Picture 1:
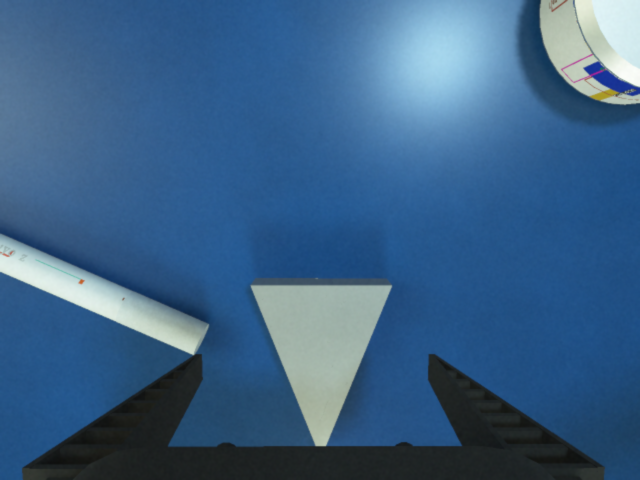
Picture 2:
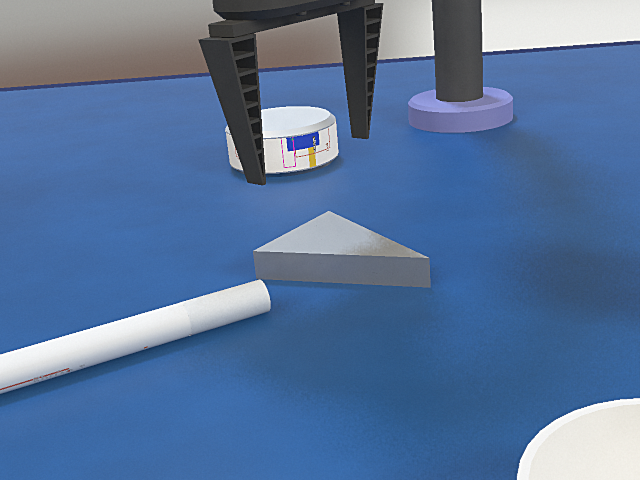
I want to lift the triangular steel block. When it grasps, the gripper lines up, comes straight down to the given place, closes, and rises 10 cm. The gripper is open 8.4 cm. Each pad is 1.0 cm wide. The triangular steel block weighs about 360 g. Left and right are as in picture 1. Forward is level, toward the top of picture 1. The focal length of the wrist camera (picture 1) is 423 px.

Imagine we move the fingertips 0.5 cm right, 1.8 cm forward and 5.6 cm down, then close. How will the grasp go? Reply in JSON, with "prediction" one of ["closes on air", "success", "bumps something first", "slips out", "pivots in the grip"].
{"prediction": "success"}

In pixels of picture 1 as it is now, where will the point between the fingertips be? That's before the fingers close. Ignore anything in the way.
(325, 285)

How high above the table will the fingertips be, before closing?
0.4 cm
